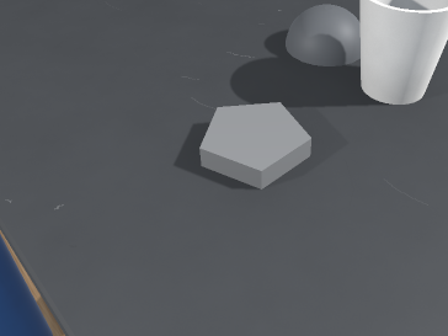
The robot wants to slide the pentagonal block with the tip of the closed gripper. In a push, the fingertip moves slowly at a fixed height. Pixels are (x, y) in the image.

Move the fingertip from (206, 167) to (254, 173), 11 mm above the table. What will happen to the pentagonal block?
It slides, and turns counterclockwise by about 10° (seen from above).
